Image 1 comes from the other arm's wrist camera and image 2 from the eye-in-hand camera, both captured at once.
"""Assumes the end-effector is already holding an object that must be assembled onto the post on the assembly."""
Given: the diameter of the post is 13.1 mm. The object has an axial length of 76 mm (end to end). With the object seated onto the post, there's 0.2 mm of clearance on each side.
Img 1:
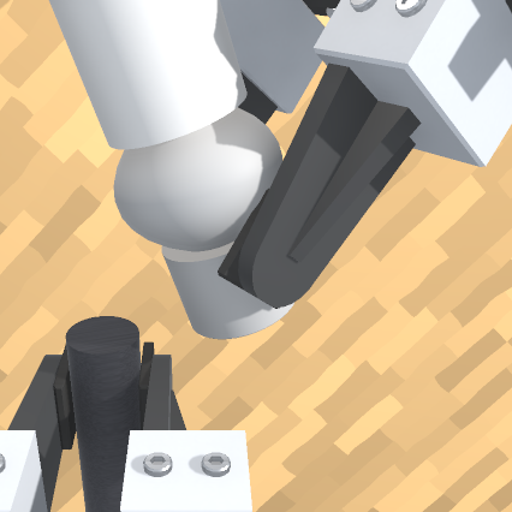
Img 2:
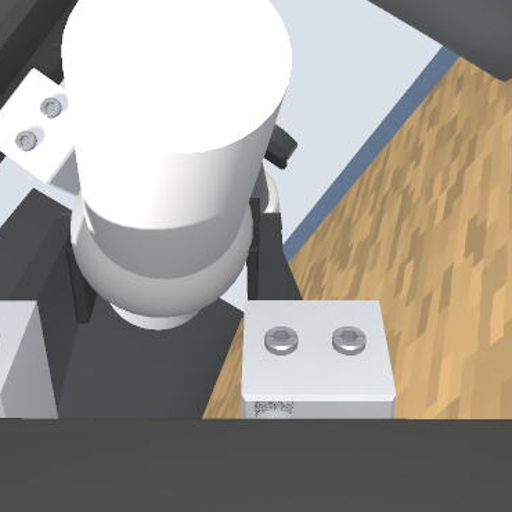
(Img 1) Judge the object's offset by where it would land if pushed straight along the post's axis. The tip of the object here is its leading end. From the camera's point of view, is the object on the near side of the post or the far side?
The far side.

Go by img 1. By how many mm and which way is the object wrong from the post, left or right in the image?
25 mm right

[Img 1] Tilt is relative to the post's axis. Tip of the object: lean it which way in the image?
Left

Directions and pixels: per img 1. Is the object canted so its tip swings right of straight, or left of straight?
Right

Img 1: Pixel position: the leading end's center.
(243, 306)

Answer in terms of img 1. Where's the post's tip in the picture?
(102, 334)

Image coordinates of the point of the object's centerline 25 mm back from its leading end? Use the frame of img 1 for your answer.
(198, 180)

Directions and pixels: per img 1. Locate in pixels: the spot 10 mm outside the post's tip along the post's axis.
(98, 284)

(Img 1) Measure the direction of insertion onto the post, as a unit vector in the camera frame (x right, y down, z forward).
[0.00, 0.86, 0.51]

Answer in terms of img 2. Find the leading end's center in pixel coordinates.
(158, 275)

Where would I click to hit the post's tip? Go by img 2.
(226, 157)

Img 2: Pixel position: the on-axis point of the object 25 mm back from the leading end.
(162, 228)

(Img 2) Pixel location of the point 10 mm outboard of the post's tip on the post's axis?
(222, 148)

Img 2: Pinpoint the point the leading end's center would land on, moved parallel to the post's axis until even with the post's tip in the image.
(161, 276)

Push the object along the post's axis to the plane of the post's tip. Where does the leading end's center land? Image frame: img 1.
(242, 325)

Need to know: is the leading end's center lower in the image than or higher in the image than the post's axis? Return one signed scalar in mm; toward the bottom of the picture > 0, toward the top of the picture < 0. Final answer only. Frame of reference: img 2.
22
